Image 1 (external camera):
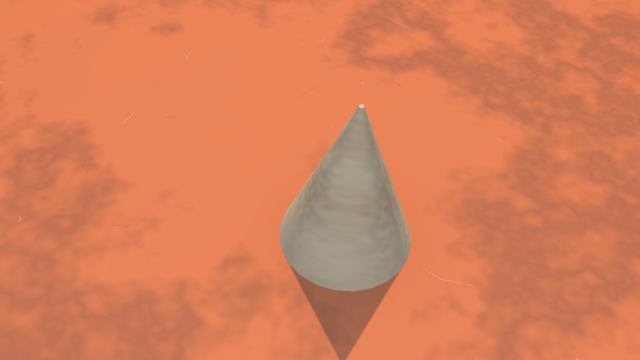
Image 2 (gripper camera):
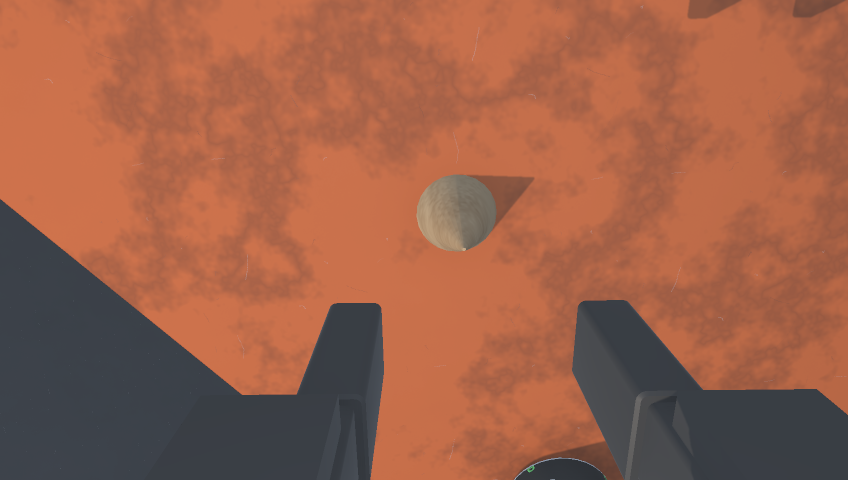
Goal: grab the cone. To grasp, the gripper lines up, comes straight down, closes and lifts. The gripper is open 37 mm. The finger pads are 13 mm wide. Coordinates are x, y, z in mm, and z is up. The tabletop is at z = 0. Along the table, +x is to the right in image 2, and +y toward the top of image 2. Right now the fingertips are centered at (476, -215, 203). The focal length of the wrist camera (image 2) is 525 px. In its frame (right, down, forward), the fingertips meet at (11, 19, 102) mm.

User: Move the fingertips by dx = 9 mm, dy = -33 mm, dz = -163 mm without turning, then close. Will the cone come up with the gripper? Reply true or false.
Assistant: true
